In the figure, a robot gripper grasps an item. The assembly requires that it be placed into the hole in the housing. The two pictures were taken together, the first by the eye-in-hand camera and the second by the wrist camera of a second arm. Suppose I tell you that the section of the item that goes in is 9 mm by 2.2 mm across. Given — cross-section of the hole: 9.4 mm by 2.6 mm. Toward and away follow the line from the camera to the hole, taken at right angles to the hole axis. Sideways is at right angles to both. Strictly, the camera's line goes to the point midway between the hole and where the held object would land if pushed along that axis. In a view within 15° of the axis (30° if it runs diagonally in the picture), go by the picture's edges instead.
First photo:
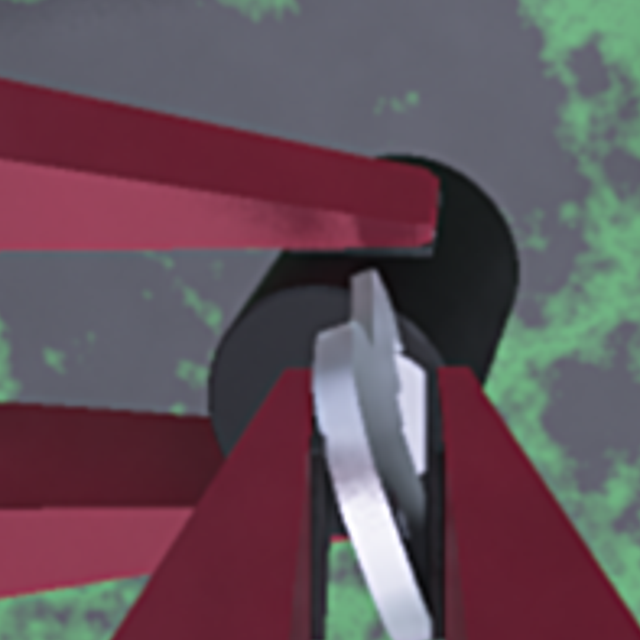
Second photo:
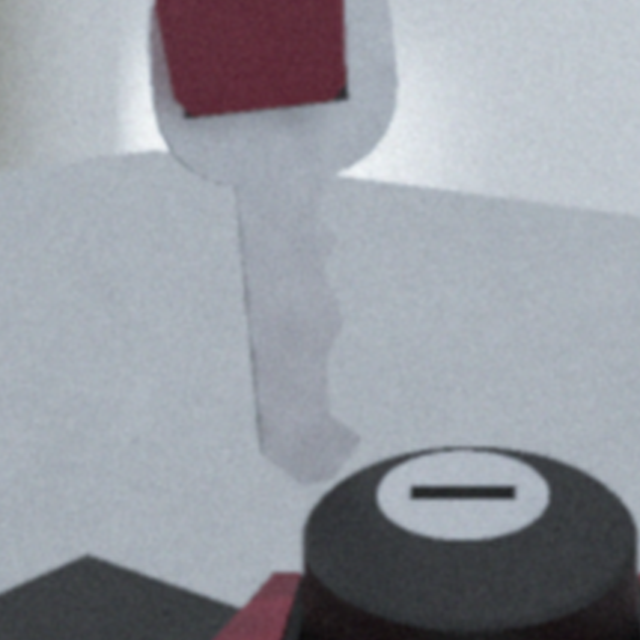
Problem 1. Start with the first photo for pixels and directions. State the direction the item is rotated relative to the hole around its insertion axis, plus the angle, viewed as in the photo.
counterclockwise, 19.1°

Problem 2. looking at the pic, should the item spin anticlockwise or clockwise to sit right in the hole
clockwise

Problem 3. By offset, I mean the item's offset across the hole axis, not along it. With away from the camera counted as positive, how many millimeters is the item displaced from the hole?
-12 mm

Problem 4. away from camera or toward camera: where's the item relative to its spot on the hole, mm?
toward camera, 12 mm

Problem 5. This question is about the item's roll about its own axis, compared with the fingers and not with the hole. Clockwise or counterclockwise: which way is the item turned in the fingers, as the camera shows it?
counterclockwise

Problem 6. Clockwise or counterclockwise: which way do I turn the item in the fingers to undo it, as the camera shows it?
clockwise

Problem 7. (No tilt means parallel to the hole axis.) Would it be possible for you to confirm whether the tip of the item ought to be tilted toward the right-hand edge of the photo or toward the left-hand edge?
It ought to be tilted toward the right-hand edge.

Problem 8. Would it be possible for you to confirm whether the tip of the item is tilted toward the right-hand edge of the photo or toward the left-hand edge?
It is tilted toward the left-hand edge.

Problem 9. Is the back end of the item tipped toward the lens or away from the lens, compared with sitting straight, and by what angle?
Toward the lens, 12.5°
